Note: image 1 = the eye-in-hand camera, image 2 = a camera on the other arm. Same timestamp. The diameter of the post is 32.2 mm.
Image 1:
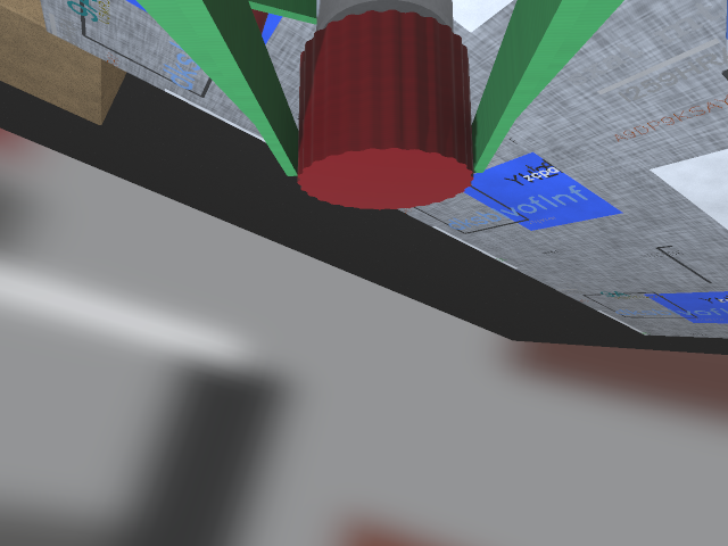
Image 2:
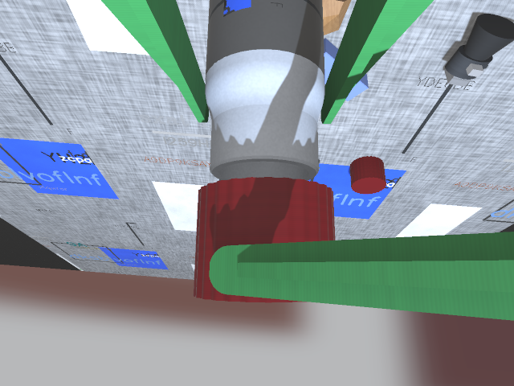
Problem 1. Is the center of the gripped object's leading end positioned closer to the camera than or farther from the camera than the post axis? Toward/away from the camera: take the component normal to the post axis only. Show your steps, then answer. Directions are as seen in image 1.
Image 1: leading end at x=383, y=67, post at x=384, y=46
Image 2: leading end at x=265, y=193, post at x=264, y=174
Let g be the gap along the axis, d the offset away from image 1's camera, and s the offset to the right in image 1
s ≈ -0.3 mm
In image 1 it looks 4.5 mm out along the axis: 0.83 g + 0.56 d = 4.5
In image 2 it looks 0.5 mm across the axis (right is positive): -0.87 d + 0.49 s = 0.5
Solving: g = 5.9 mm, d = -0.7 mm
Answer: closer

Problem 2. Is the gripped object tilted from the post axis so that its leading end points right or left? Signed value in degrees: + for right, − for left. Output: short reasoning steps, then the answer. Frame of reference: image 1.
Leading end at x=383, y=67
20 mm back along its center line: x=384, y=148
If it were straight, that would be at x=384, y=149
The difference has a component of 0.0 px right
At about 4.43 px/mm, that's 0.0 / 4.43 = 0.0 mm
Its tail end leans asin(0.0 / 20) = 0° that way
Answer: 0

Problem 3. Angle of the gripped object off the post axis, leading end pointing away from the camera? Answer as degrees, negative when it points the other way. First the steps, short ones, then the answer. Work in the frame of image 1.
If it were straight, the gripped object would be seen about 58° from end-on
It's seen about 58° from end-on
Its tail end leans 58 - 58 = 0°
Answer: 0

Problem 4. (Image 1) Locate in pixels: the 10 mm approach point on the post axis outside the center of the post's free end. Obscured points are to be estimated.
x=385, y=85

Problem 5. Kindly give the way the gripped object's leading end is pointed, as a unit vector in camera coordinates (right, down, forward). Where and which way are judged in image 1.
[-0.01, -0.99, 0.17]

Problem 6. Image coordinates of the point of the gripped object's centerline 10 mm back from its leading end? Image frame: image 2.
x=265, y=228

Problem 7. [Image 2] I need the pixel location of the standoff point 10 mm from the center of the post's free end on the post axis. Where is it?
x=263, y=207

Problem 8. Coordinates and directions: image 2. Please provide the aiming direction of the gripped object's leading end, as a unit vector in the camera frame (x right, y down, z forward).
[0.01, -0.98, 0.22]

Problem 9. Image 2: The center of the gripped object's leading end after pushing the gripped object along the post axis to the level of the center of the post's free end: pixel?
x=265, y=174

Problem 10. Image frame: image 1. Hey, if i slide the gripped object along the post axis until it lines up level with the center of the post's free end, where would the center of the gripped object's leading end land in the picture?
x=383, y=44

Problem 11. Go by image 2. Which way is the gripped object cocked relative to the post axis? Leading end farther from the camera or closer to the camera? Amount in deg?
0°

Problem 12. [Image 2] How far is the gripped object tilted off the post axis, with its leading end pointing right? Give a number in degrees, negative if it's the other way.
0
